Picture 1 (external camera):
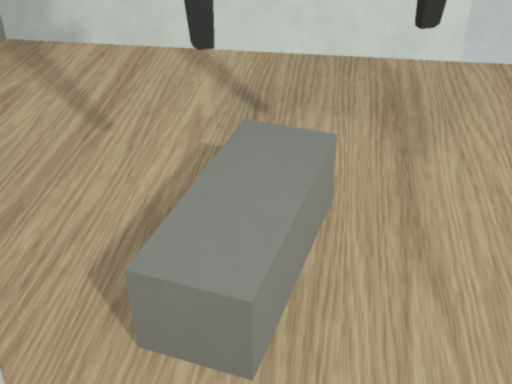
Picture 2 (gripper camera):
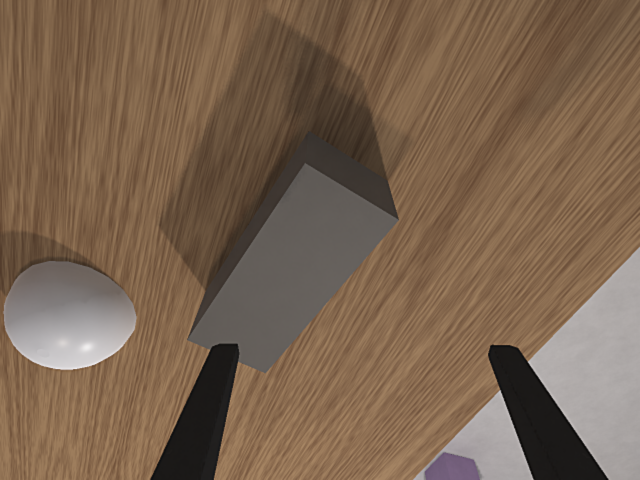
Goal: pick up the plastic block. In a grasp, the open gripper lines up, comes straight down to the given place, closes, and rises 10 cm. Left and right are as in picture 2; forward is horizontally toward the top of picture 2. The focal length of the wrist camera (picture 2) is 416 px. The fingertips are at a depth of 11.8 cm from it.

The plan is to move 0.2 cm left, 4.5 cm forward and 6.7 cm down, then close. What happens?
The fingers miss it, and close on air.

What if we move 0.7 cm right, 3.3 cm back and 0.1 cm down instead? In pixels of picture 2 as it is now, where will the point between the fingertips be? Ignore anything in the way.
[378, 416]
